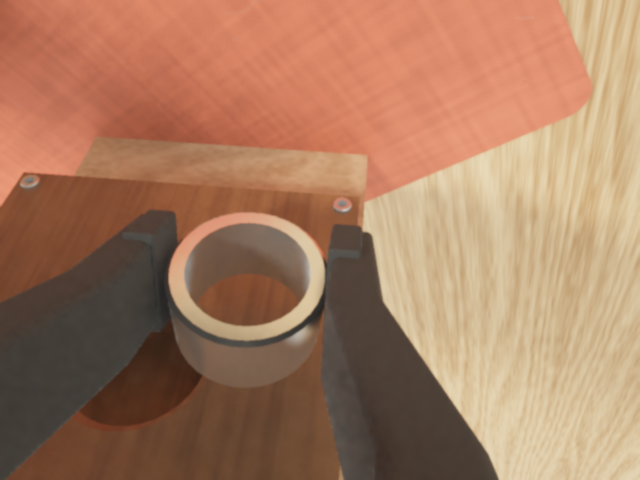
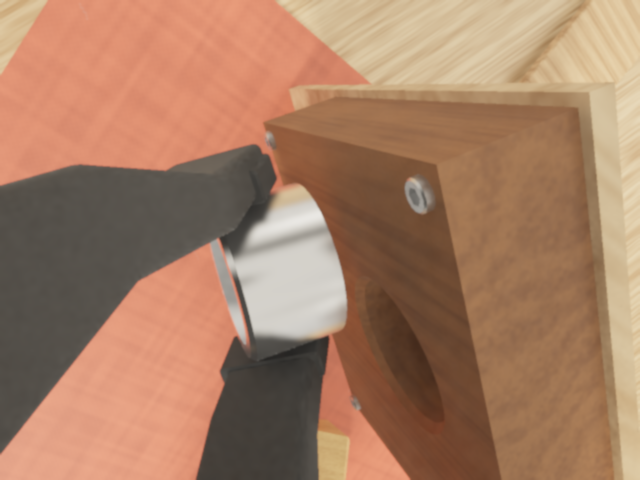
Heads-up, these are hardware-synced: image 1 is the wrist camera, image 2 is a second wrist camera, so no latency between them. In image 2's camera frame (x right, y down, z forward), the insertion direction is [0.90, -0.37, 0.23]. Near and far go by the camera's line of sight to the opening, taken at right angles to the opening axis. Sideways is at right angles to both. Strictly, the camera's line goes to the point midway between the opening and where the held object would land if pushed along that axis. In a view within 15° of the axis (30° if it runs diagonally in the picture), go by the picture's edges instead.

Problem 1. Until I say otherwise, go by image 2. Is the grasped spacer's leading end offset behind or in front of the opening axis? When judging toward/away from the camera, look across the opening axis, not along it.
in front
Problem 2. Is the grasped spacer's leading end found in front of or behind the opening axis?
in front
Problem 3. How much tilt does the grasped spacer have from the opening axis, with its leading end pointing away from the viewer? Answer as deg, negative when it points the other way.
4
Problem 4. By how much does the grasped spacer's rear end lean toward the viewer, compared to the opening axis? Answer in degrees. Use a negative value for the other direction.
4
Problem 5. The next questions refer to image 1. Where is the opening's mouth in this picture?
[135, 351]
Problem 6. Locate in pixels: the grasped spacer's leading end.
[248, 319]
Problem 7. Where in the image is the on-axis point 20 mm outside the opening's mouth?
[112, 311]
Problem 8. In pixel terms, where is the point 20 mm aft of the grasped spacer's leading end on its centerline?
[248, 274]
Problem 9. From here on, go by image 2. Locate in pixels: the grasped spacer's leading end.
[313, 257]
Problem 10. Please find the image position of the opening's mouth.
[394, 353]
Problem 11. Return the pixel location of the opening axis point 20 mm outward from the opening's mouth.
[323, 389]
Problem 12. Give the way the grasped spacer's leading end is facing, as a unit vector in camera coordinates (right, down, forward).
[0.92, -0.28, 0.28]
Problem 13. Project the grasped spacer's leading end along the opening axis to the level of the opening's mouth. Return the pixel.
[354, 240]
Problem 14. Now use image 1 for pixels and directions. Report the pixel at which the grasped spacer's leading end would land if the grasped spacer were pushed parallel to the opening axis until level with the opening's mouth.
[252, 339]
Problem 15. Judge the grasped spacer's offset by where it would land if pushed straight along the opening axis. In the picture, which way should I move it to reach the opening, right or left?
left
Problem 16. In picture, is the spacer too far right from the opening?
Yes
